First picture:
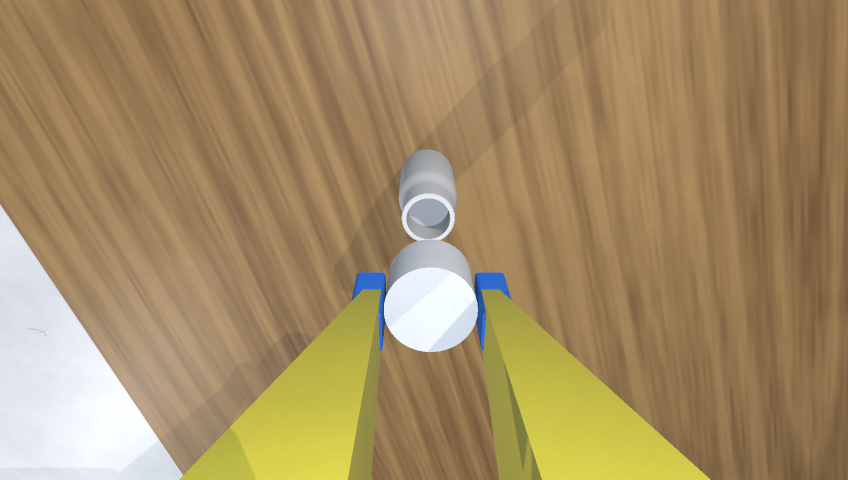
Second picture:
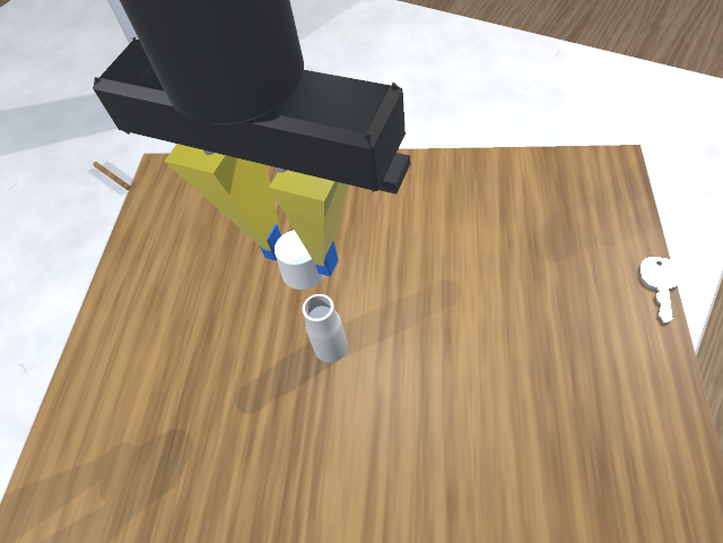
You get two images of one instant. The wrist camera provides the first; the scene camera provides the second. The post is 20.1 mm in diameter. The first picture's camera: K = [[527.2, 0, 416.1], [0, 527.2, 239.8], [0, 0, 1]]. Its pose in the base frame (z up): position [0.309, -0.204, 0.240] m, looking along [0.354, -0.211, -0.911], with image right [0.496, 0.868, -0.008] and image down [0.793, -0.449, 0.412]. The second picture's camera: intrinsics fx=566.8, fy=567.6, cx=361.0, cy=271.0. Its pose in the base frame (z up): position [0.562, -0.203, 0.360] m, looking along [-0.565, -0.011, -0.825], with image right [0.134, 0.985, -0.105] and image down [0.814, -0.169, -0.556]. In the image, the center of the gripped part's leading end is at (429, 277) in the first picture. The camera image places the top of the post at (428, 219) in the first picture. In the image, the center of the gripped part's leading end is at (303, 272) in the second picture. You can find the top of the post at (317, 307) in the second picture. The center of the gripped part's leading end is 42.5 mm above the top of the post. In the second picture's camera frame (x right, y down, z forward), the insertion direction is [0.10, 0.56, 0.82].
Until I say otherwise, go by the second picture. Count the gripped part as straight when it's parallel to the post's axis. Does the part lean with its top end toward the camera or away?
away
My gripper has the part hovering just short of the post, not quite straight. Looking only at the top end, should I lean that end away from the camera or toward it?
Toward the camera.
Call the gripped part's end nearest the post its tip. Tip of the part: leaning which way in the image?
Left
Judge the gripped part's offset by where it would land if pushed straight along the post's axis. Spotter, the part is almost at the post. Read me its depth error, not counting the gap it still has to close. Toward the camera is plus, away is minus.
+1.5 mm
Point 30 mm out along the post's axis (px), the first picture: (429, 253)
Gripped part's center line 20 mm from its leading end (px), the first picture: (430, 307)
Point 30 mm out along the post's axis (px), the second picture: (309, 281)
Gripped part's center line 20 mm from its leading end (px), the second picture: (297, 248)
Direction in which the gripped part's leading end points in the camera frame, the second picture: [0.08, 0.62, 0.78]
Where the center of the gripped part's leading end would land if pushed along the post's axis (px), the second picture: (316, 309)
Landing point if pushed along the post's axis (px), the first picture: (428, 223)
